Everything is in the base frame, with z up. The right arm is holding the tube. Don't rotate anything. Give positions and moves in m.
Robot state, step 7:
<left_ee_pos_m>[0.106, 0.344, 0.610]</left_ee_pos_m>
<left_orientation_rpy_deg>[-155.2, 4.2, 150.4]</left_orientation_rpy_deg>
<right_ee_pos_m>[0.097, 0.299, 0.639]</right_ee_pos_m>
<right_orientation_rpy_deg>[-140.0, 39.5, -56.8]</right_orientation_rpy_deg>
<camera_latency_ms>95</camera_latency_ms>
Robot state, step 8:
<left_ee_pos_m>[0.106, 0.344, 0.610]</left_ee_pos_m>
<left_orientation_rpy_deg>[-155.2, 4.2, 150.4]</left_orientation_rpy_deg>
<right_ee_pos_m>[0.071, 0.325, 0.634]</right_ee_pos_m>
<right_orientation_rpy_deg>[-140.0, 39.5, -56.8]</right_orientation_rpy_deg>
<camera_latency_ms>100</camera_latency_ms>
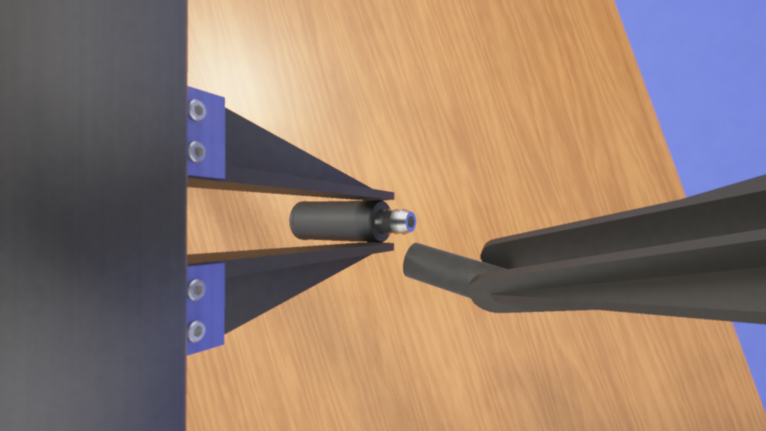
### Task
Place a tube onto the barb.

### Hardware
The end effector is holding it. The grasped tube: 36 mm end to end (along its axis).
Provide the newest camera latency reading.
100 ms

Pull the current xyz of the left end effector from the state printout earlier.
[0.106, 0.344, 0.610]

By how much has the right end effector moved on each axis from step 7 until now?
[-0.026, 0.026, -0.005]
